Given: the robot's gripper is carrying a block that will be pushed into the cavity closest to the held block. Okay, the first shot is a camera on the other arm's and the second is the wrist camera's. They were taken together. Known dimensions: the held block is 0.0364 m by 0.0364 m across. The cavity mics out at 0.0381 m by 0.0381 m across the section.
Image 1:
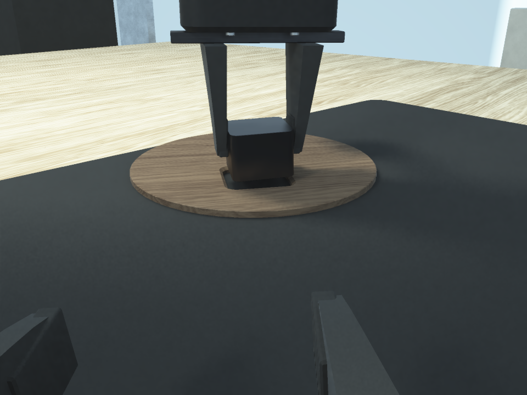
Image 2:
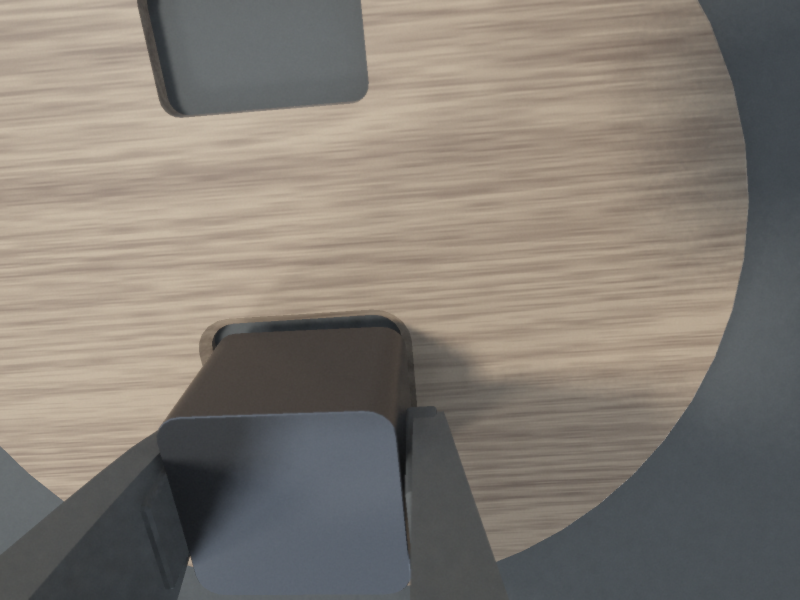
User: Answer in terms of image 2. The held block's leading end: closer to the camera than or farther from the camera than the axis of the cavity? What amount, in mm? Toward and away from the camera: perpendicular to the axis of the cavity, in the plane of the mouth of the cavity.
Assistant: Closer, 1.8 mm

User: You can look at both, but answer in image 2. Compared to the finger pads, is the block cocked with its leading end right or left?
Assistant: Right

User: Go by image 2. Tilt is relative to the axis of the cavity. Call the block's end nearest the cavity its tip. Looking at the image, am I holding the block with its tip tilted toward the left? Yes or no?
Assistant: No

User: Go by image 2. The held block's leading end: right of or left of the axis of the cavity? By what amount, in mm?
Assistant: Right, 1.4 mm

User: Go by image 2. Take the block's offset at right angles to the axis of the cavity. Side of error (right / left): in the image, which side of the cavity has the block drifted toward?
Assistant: Right
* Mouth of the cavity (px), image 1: (256, 175)
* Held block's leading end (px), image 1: (259, 169)
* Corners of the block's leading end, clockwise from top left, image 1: (225, 162), (281, 157), (295, 176), (233, 182)
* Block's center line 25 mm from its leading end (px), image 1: (257, 129)
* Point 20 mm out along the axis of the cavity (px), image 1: (256, 143)
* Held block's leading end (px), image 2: (320, 411)
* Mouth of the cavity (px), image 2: (314, 406)
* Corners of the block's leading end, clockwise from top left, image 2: (213, 334), (404, 325), (417, 482), (247, 485)
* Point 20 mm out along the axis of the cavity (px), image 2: (296, 472)
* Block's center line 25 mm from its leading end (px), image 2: (291, 502)
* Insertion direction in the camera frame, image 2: [0.03, -0.39, 0.92]
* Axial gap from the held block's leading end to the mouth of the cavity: 3.5 mm
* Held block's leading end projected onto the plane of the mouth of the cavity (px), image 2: (322, 401)
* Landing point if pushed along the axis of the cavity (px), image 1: (259, 174)

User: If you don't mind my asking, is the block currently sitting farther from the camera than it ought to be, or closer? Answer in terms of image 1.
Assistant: farther

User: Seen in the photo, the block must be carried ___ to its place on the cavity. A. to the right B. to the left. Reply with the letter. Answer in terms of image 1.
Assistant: B

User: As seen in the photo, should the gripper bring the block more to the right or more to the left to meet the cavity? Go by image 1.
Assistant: It should bring it more to the left.
